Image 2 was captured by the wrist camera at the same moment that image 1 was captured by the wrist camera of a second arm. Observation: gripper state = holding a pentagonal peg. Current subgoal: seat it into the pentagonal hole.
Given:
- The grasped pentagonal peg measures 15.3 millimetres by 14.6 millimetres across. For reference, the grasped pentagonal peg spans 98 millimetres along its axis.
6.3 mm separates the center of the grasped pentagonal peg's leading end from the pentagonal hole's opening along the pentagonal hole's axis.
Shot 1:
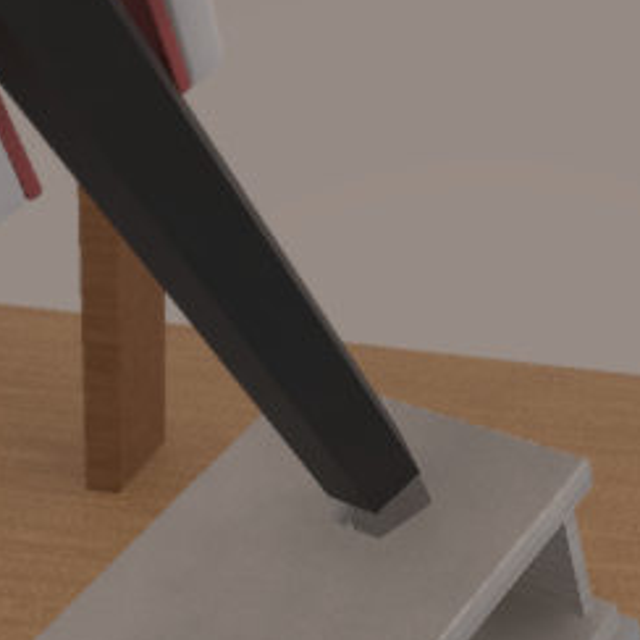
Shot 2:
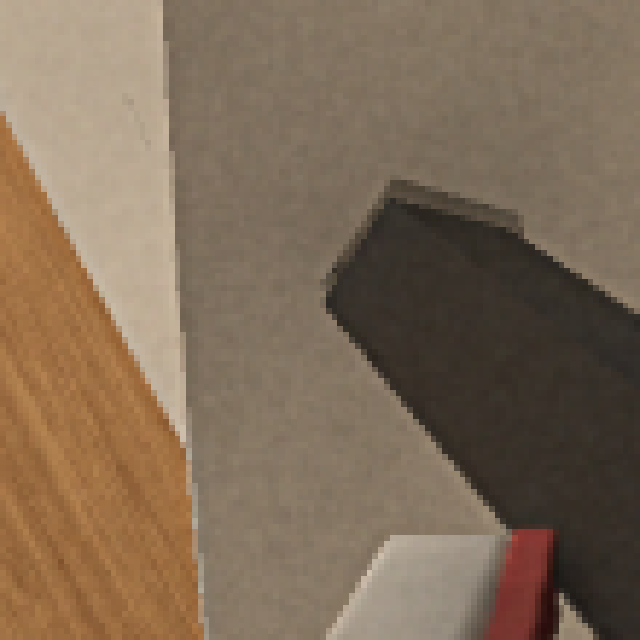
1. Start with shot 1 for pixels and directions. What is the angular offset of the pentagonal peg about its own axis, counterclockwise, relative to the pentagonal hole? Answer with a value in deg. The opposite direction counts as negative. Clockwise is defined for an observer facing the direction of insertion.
0.0
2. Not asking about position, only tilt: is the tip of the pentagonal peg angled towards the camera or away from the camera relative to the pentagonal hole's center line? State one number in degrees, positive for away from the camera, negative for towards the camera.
12.4
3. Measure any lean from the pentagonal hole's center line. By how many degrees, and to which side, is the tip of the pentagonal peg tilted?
10.1° to the right
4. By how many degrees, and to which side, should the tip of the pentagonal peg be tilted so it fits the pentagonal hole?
10.1° to the left
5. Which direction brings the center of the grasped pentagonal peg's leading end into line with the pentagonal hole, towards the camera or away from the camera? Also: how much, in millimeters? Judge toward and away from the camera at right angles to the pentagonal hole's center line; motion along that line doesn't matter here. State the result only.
0.4 mm away
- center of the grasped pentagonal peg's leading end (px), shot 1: (373, 471)
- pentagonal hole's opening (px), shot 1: (381, 499)
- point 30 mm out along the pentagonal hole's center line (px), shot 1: (327, 348)
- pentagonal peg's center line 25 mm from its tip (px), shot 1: (306, 378)
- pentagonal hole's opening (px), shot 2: (432, 282)
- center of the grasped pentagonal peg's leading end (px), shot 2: (425, 294)
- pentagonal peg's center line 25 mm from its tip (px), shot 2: (495, 359)
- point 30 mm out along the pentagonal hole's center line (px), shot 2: (395, 386)
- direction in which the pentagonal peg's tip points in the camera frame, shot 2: [-0.34, -0.23, 0.91]
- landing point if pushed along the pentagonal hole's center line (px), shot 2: (432, 275)
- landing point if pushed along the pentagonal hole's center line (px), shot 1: (383, 500)
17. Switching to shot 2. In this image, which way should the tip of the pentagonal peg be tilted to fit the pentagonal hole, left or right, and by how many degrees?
Right, 15.6 degrees
